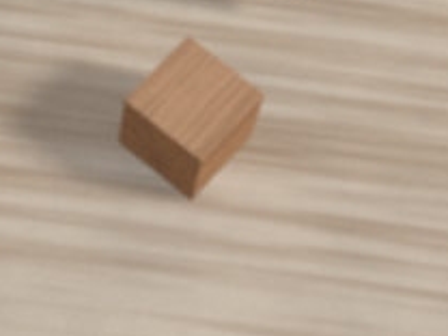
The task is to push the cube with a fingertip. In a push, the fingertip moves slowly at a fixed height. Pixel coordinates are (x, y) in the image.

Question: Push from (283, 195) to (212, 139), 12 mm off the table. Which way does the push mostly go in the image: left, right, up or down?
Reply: left

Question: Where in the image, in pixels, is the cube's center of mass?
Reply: (189, 118)

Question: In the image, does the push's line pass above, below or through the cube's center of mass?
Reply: Through it

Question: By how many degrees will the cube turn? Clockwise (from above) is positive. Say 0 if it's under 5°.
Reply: 0
